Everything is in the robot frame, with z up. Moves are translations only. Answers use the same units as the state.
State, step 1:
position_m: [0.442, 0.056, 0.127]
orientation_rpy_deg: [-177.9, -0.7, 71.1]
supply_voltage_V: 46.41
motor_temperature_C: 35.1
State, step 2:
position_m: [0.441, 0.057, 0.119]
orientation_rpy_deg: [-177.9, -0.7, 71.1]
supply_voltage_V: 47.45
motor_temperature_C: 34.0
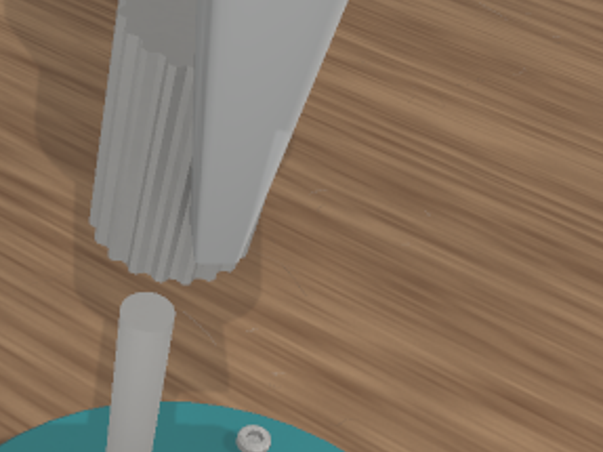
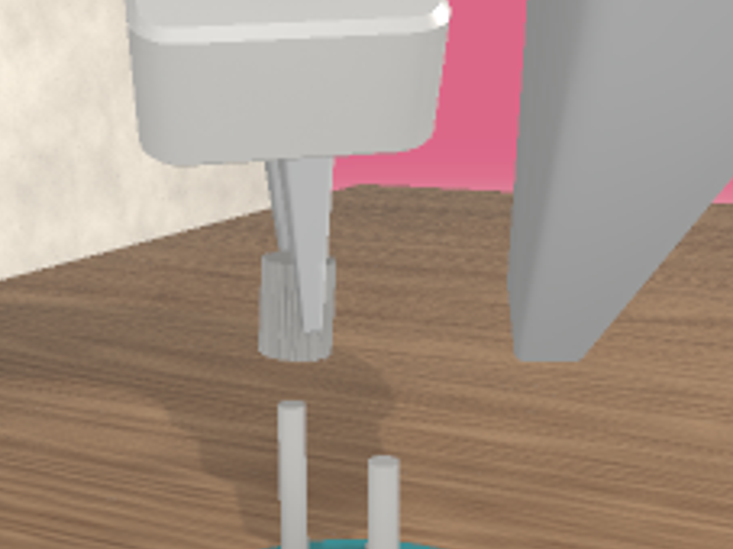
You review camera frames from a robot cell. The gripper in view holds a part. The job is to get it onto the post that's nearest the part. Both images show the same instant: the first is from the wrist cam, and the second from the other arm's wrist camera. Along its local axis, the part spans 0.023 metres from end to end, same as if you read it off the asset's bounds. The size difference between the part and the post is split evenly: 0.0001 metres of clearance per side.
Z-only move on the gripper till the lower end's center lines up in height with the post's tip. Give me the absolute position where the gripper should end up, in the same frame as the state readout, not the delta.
[0.441, 0.057, 0.105]

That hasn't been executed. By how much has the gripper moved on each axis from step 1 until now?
[-0.001, 0.001, -0.008]
